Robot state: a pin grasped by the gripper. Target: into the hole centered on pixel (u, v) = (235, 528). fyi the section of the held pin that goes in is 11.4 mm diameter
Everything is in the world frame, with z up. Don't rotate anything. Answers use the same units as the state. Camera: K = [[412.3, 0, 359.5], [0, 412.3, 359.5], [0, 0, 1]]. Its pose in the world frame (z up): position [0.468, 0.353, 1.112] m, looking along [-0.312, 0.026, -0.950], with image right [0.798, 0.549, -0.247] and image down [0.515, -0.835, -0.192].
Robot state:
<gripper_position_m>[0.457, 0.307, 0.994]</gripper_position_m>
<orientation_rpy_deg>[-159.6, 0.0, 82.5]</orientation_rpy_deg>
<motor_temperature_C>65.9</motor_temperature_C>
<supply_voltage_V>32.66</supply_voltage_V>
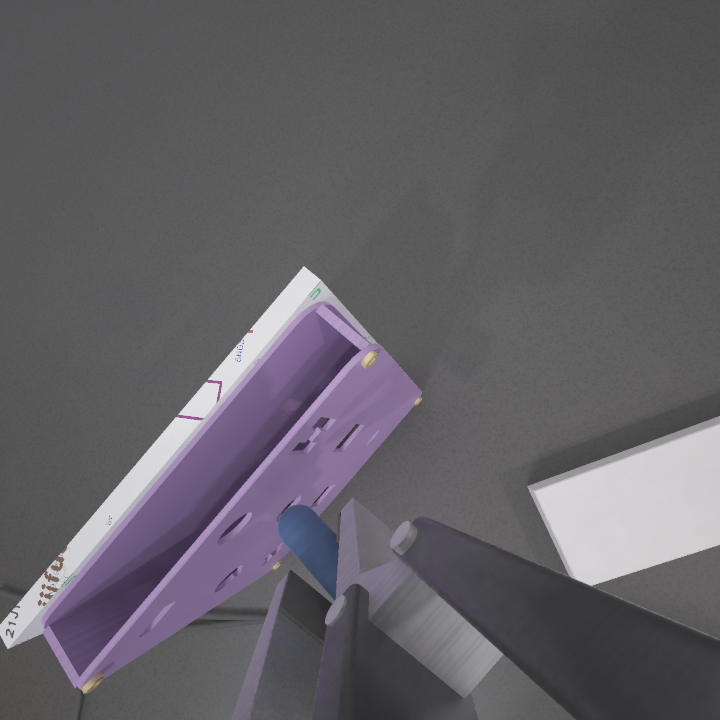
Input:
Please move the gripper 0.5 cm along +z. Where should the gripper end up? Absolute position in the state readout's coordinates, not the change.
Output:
[0.457, 0.307, 0.999]

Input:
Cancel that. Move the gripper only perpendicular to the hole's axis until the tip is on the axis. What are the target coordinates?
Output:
[0.454, 0.288, 0.985]
